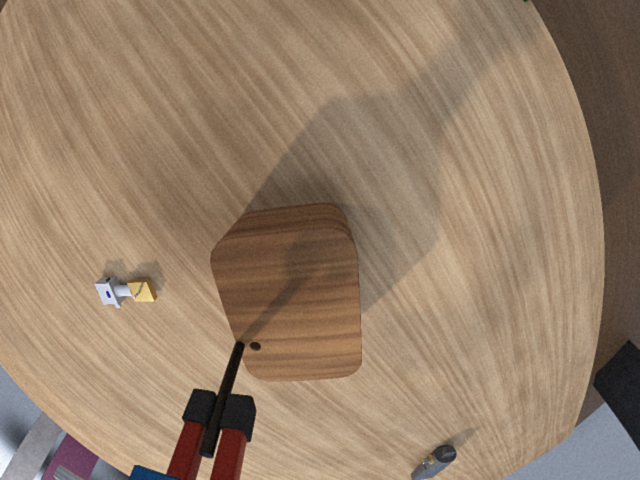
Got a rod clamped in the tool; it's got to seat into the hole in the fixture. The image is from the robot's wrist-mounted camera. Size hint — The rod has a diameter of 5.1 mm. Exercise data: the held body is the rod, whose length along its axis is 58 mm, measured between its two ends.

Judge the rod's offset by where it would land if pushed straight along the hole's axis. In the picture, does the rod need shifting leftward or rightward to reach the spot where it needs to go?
It needs shifting rightward.

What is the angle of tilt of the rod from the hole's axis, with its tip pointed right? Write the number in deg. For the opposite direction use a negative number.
0

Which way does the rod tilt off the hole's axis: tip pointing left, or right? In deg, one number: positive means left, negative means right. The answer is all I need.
0

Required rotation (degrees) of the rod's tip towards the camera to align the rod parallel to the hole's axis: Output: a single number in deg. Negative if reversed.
0
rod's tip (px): [239, 345]
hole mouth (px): [255, 346]
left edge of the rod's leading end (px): [234, 343]
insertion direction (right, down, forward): [0.01, -0.36, 0.93]
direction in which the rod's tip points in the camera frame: [0.01, -0.36, 0.93]

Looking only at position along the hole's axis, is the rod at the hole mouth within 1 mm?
yes
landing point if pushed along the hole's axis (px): [240, 344]
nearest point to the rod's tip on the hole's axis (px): [255, 346]
